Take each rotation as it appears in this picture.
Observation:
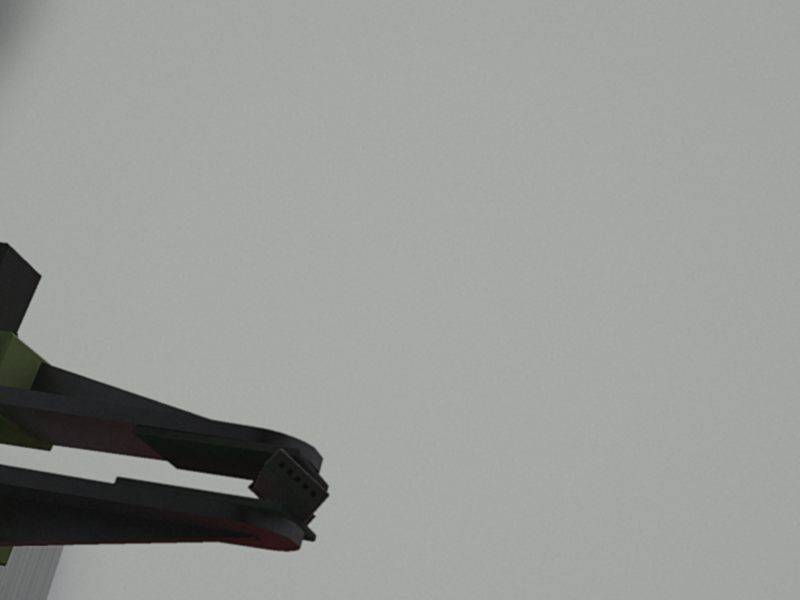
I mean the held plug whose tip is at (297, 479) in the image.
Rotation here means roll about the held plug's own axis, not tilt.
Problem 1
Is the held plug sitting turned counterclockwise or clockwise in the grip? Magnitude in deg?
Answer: 28° clockwise
